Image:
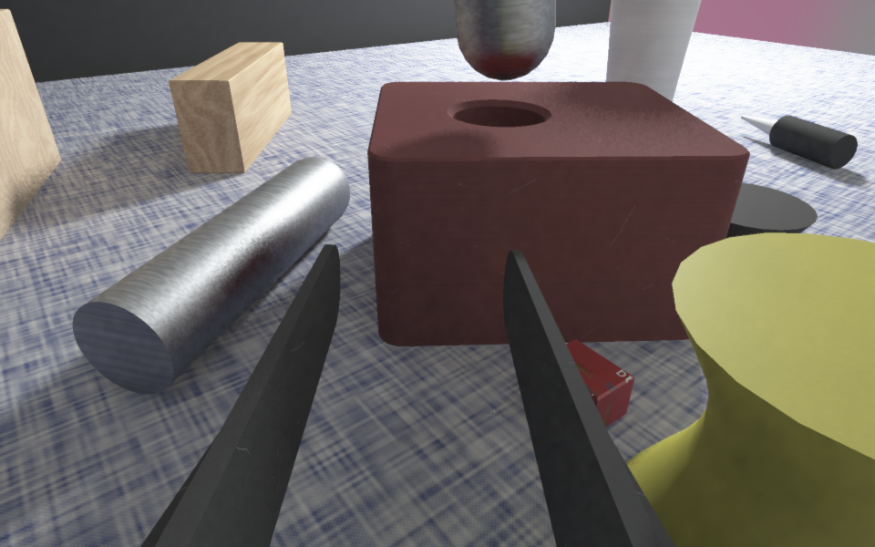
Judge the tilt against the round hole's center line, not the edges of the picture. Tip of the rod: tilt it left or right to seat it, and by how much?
Left by 6°
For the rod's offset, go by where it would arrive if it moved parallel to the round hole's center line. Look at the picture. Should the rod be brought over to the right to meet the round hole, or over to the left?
left
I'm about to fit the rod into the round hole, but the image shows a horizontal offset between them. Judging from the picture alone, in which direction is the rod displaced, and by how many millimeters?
Right, 1.9 mm.
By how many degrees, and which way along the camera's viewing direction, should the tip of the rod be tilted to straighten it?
2° toward the camera
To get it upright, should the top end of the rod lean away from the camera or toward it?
away
